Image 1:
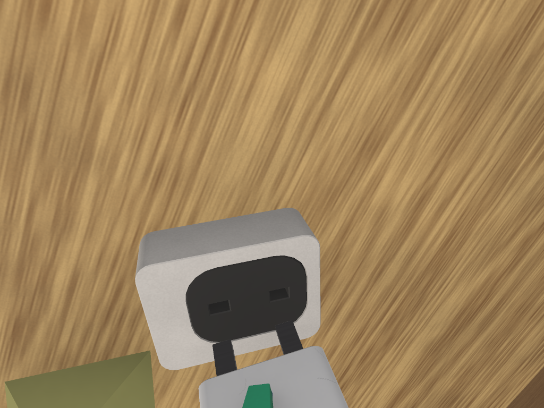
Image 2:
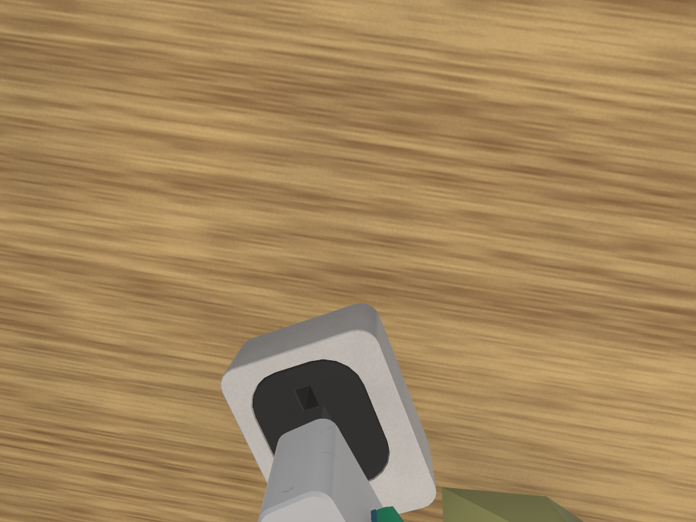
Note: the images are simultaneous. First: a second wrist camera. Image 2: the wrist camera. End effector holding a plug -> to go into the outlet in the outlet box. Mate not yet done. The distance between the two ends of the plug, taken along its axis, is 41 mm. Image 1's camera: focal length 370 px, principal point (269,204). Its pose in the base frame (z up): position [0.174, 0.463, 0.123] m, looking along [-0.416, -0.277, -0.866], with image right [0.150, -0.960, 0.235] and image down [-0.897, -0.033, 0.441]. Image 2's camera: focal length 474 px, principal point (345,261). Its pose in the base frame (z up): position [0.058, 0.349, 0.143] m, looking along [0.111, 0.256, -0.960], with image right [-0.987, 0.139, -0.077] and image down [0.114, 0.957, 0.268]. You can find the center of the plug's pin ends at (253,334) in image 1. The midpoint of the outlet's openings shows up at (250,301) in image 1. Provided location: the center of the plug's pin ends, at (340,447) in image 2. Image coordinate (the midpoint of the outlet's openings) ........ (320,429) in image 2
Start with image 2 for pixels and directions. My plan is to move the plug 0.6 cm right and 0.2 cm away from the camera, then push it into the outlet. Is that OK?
Not yet. That move goes the wrong way. Swing the plug's rear end 3° left, pivoting on its leading end. Twist it 6° clockwise, as seen from its rear end. Move the plug 0.6 cm left and 0.2 cm away from the camera. Then guide it straight in.

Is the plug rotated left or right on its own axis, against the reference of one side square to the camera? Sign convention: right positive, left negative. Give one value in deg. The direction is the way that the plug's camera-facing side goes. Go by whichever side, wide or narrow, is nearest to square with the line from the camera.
-29
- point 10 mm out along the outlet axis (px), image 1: (255,321)
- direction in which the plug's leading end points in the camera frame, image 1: [-0.24, -0.50, 0.83]
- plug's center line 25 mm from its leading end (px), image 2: (337,516)
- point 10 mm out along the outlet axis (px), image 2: (316,451)
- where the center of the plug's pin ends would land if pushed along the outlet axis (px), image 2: (342,426)
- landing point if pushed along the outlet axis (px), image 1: (248,315)

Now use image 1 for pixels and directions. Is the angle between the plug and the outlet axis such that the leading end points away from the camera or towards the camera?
towards

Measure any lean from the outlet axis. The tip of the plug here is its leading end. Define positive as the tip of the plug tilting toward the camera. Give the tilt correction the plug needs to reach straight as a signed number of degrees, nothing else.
-4
